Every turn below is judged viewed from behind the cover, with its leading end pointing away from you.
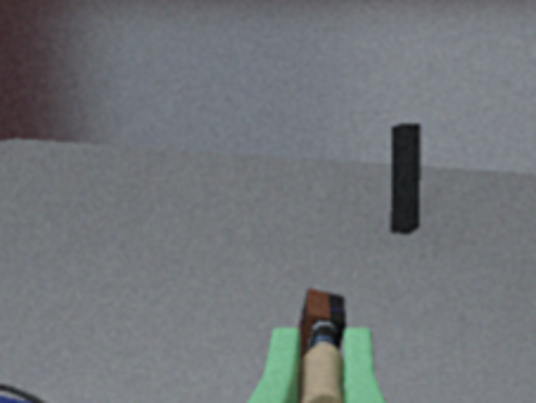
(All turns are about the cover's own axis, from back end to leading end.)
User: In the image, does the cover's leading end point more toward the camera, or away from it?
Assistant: Away
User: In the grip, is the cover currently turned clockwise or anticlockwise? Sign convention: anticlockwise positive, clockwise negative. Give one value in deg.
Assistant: -14
